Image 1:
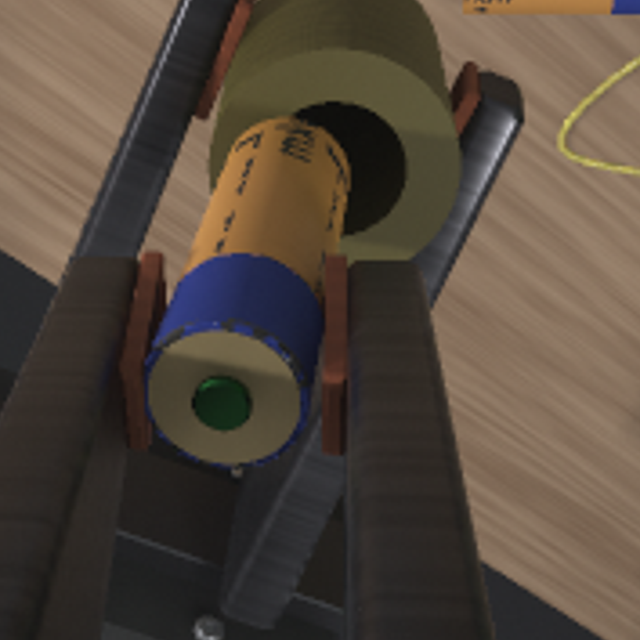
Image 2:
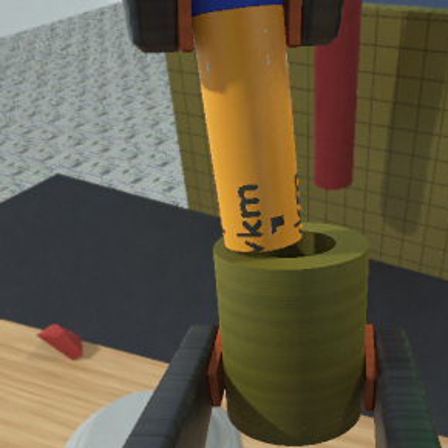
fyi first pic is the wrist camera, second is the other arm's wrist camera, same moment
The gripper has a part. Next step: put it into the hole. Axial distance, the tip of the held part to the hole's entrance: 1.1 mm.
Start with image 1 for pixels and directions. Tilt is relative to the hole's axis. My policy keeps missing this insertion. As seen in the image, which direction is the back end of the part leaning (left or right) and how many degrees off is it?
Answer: Left, 4.2 degrees
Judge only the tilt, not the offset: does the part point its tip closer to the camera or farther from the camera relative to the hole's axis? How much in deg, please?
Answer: 1.0° farther
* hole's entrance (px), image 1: (333, 171)
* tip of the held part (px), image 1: (287, 175)
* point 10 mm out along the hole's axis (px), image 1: (332, 206)
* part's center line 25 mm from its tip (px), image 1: (260, 269)
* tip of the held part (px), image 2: (263, 240)
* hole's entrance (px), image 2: (290, 243)
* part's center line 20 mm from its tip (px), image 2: (250, 125)
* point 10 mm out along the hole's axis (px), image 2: (289, 188)
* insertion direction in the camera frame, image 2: [0.04, 0.88, 0.47]
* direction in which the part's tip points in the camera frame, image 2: [0.11, 0.88, 0.47]
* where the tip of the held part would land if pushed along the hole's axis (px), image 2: (264, 247)
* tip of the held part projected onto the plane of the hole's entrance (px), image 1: (287, 172)
